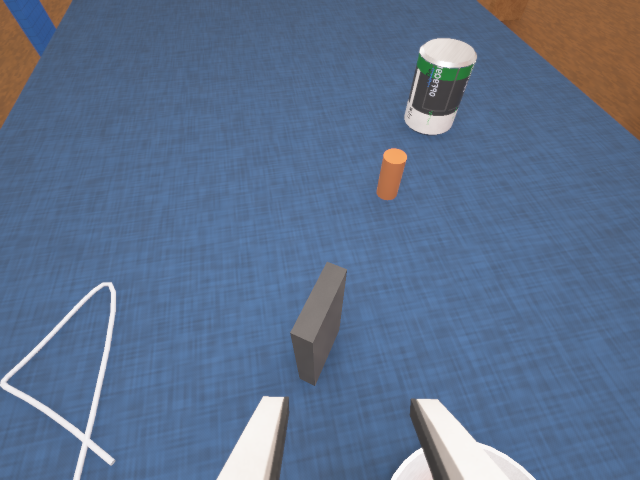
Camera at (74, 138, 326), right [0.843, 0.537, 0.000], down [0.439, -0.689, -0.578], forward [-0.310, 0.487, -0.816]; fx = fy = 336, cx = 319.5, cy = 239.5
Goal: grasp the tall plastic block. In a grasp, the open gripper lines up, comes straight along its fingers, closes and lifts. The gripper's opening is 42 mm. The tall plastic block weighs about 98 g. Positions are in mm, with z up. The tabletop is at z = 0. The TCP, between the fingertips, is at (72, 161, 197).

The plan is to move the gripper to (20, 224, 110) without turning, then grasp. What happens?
It's held firmly, and lifts cleanly.

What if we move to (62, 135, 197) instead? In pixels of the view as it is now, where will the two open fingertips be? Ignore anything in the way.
(215, 461) and (346, 463)

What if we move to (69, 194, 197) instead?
(331, 323) and (436, 324)
